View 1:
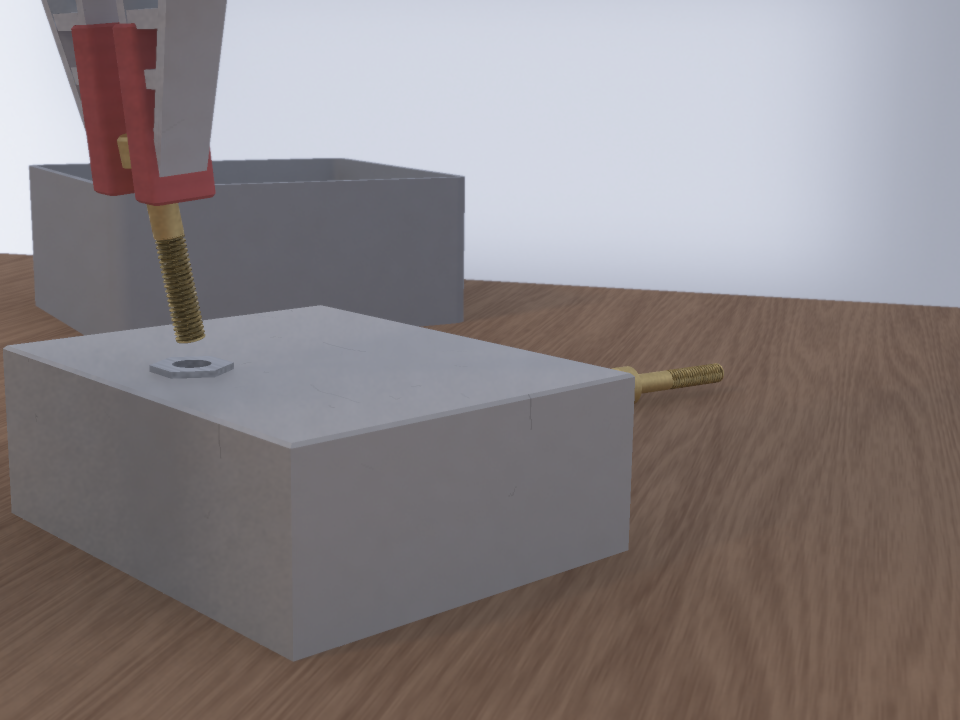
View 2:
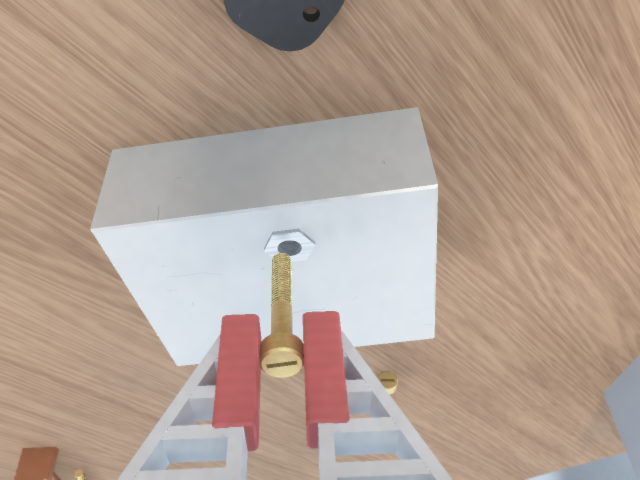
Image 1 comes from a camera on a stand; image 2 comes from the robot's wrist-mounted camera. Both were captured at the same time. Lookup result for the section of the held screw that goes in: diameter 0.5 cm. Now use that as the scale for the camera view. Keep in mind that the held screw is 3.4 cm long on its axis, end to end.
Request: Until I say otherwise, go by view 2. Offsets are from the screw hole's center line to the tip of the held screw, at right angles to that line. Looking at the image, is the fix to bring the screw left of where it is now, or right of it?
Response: The fix is to bring it right.
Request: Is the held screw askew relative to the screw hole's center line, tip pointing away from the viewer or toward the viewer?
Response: away
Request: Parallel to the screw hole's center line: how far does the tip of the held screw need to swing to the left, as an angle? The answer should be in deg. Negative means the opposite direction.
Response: 0
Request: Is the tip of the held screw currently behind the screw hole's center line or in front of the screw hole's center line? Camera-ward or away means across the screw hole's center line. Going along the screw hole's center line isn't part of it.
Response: in front
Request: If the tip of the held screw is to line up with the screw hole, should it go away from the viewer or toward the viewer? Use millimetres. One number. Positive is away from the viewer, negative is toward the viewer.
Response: 0.9
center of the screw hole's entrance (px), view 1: [191, 363]
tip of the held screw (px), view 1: [191, 339]
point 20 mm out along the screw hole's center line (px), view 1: [188, 242]
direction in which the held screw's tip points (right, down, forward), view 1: [0.14, 0.94, 0.30]
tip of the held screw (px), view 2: [281, 259]
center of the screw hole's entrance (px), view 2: [289, 248]
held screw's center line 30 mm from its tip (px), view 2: [281, 350]
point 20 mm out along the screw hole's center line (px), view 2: [290, 312]
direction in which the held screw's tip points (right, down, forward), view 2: [-0.04, -0.61, 0.79]
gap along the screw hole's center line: 4.6 mm
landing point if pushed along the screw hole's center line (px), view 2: [281, 246]
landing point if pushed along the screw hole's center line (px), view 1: [191, 366]
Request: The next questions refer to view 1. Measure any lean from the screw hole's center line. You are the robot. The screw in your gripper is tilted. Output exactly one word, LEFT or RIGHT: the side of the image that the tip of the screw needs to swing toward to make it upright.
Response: LEFT
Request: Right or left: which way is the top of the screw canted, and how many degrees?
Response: Left, 10 degrees
